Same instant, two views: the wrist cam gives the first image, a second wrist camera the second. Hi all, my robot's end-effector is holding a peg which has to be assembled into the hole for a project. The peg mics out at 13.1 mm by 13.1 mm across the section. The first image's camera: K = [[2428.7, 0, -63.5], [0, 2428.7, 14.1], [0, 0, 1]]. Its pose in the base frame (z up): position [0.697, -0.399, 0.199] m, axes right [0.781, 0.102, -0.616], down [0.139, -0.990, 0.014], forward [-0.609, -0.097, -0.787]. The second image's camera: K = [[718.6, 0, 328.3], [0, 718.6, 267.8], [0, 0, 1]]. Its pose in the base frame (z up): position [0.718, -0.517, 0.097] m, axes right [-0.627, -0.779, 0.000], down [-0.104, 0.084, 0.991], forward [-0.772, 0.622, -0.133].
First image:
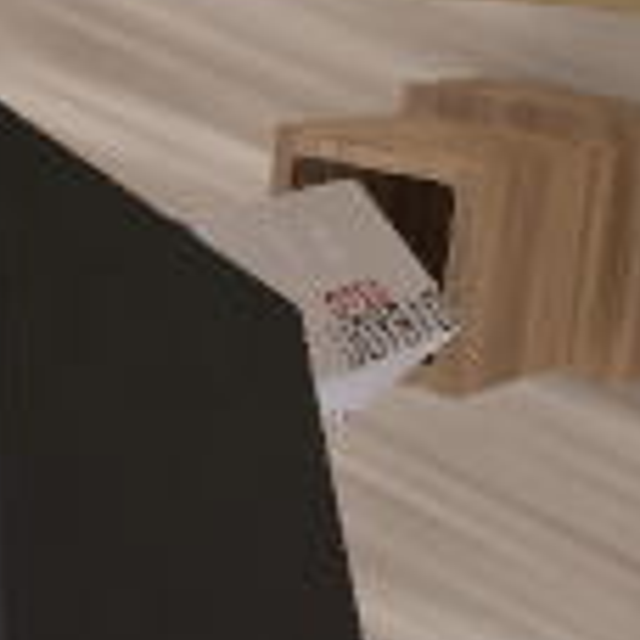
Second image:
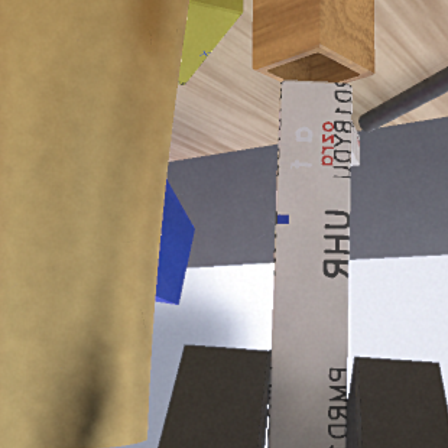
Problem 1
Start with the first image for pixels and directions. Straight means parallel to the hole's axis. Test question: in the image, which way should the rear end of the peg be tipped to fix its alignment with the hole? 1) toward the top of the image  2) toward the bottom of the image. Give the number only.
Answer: 1

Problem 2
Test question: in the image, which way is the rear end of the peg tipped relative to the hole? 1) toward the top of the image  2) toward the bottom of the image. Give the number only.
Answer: 2

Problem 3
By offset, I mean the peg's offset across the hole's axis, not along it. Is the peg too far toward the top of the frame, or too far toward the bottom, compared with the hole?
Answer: Too far toward the bottom

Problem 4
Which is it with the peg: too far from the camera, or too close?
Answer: Too close to the camera, 1.2 mm.

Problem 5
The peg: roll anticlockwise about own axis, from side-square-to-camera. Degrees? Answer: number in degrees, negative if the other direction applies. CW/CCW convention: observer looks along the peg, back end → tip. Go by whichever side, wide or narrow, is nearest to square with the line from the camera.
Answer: 18.7
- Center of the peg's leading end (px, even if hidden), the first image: (346, 301)
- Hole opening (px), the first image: (362, 258)
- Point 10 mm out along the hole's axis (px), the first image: (293, 272)
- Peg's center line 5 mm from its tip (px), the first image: (315, 311)
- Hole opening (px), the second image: (313, 72)
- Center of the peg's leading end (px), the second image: (314, 95)
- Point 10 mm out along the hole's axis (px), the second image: (313, 122)
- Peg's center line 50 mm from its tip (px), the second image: (308, 360)
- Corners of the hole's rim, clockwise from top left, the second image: (264, 70), (318, 51), (362, 74), (309, 91)
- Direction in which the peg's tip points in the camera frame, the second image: [0.02, -0.98, 0.20]
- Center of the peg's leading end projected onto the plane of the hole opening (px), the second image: (314, 66)
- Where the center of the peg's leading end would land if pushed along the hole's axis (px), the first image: (384, 292)
